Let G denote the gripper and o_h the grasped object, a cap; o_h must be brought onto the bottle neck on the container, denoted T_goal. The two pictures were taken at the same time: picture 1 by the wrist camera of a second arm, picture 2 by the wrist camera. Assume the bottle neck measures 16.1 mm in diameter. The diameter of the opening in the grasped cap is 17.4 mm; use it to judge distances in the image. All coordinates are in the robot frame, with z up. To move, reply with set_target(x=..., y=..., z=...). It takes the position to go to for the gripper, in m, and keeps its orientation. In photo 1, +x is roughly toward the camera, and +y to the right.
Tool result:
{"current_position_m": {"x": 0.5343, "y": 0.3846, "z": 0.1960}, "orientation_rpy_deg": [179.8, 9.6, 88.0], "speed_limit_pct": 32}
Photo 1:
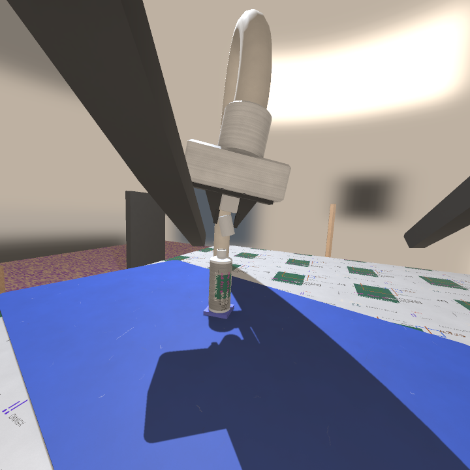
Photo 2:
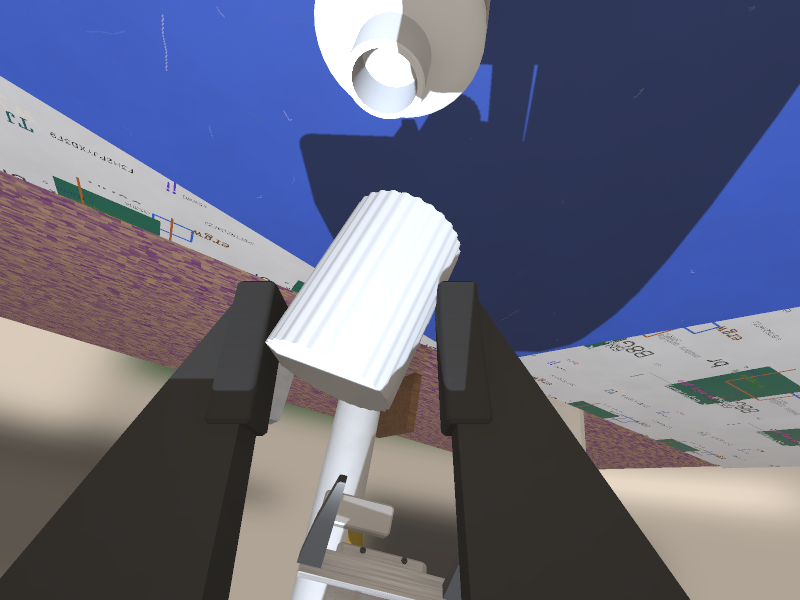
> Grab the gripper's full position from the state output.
{"x": 0.5343, "y": 0.3846, "z": 0.1960}
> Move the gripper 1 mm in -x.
set_target(x=0.5333, y=0.3846, z=0.1960)
